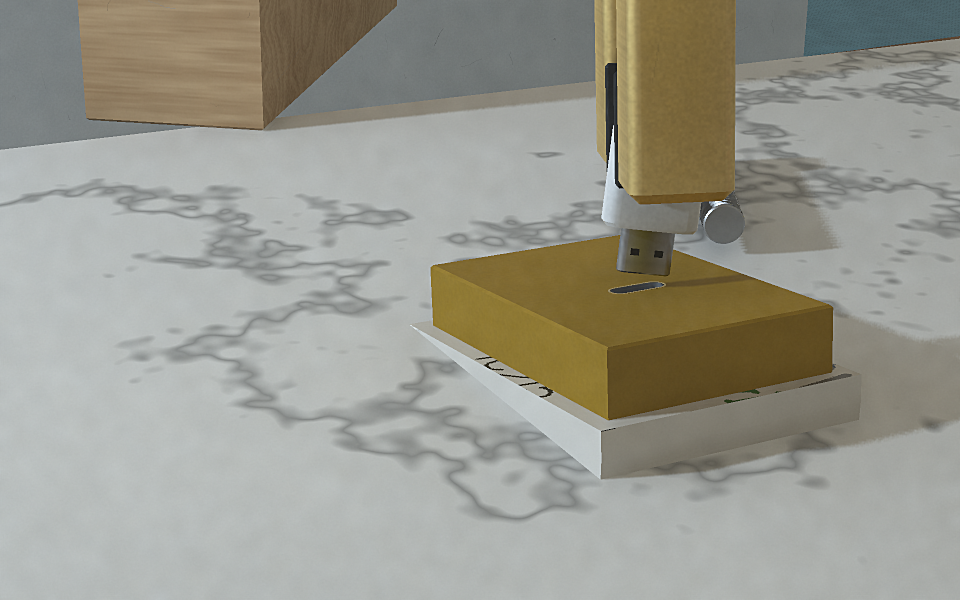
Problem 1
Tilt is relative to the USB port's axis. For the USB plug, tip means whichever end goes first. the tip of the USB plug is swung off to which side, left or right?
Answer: left
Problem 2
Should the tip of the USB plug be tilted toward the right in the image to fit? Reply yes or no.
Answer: yes
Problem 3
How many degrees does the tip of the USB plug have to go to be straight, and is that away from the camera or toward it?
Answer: 5°, away from the camera
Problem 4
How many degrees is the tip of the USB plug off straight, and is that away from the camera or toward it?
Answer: 5°, toward the camera
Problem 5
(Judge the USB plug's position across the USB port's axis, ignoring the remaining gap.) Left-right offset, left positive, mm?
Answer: -0.9 mm
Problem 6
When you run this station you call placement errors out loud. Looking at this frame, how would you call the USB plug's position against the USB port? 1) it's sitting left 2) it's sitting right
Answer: 2
